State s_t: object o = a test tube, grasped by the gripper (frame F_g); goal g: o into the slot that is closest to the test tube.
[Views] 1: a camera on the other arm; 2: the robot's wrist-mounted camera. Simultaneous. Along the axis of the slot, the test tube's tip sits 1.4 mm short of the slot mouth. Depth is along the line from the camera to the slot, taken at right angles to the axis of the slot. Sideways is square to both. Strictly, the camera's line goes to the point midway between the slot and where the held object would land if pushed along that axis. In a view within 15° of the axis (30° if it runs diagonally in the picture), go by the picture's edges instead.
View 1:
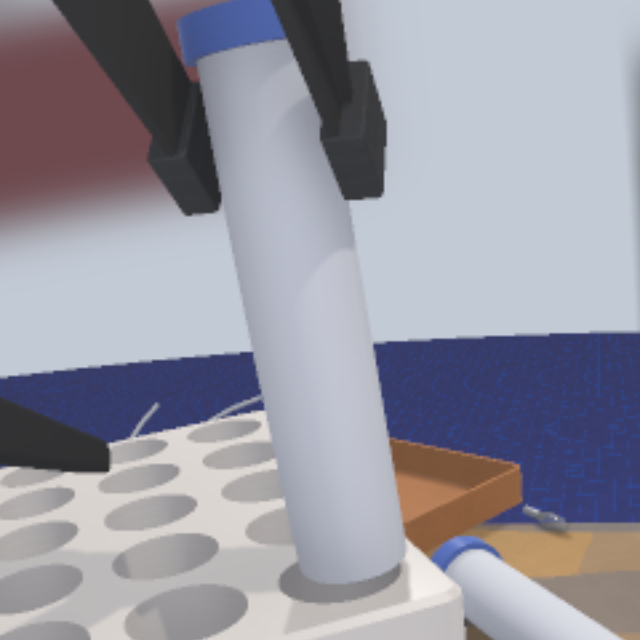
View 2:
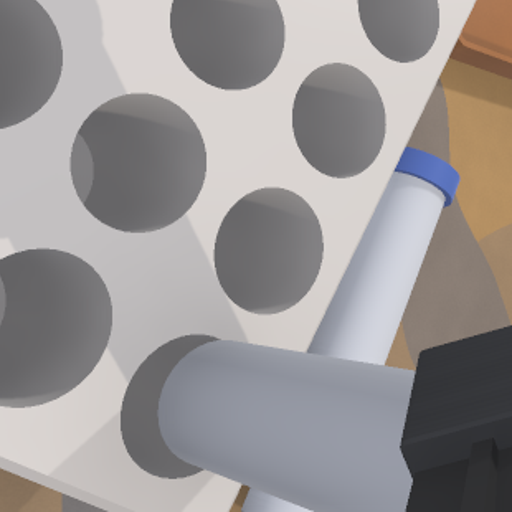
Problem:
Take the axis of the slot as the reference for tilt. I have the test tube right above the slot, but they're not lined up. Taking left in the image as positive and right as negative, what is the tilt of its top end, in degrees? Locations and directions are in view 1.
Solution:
3.1°
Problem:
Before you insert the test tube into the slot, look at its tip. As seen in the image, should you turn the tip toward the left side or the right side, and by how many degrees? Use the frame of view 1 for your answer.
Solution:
The left side, 3.1 degrees
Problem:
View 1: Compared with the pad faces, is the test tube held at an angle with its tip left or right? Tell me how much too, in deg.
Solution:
Right, 4.4°
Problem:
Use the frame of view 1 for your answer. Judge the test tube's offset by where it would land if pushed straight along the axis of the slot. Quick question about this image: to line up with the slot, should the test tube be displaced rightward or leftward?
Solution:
It should be displaced leftward.
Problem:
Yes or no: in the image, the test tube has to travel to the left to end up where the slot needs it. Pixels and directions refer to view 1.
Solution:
Yes
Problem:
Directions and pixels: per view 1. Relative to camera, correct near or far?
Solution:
Near
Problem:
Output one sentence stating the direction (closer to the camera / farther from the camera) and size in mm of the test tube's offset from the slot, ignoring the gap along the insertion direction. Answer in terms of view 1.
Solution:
The test tube is 4.4 mm farther from the camera.
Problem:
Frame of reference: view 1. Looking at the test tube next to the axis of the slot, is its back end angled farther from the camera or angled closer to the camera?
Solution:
Closer
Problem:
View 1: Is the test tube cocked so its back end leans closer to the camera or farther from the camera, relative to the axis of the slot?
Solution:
Closer
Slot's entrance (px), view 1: (339, 574)
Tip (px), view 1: (353, 560)
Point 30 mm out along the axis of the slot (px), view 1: (324, 463)
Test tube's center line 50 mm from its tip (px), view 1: (318, 376)
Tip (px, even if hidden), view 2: (215, 401)
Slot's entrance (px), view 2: (188, 405)
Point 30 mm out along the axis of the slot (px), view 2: (261, 423)
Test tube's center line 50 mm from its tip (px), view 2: (333, 433)
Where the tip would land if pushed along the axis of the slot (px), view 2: (212, 400)
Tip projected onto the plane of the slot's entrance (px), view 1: (354, 565)
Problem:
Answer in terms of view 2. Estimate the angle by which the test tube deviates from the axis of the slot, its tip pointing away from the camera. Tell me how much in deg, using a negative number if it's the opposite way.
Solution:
+3.8
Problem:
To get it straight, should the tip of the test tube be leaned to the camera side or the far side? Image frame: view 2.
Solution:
Lean it 3.8° to the camera side.
